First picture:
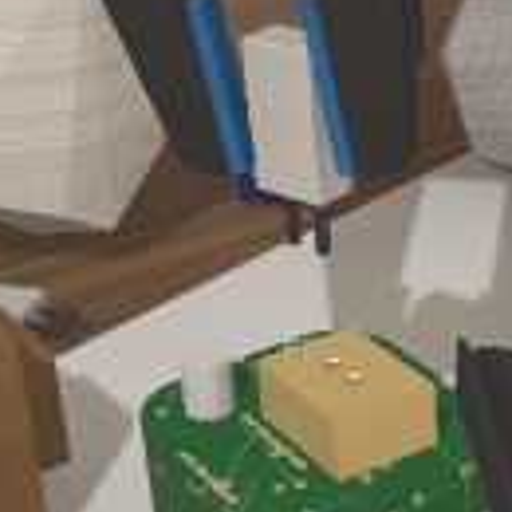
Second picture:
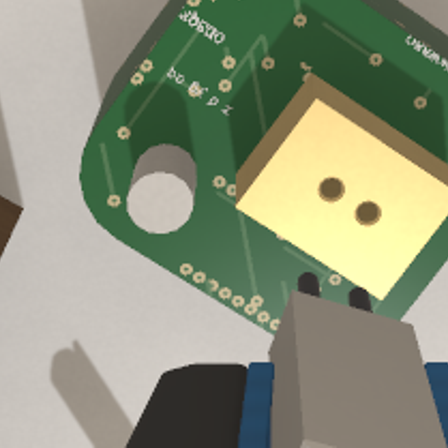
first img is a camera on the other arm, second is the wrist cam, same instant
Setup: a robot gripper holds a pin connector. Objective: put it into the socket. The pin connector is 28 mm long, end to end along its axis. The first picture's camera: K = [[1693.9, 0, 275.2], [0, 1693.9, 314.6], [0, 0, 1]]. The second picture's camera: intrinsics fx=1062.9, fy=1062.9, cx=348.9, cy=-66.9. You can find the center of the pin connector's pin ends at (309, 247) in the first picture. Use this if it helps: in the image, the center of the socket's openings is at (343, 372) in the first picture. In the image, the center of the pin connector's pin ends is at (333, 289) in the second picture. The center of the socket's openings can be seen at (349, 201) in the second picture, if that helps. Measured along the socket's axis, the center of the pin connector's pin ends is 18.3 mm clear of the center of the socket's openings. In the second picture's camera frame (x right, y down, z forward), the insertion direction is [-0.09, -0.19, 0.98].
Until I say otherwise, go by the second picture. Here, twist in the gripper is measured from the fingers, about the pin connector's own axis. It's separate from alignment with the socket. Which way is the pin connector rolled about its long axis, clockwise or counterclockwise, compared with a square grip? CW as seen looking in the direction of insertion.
Clockwise

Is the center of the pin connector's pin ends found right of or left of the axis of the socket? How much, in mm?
3.3 mm left

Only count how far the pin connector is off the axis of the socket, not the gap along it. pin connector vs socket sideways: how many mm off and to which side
3.3 mm, left

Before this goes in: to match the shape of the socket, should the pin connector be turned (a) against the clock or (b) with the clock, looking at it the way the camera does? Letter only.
b
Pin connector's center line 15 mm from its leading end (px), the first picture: (299, 138)
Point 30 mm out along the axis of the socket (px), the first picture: (327, 164)
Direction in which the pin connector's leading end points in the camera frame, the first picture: [0.09, 0.88, 0.47]
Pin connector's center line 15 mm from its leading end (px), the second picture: (348, 384)
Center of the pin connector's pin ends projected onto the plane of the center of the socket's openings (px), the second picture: (320, 204)
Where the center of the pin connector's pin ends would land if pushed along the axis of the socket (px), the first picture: (319, 369)
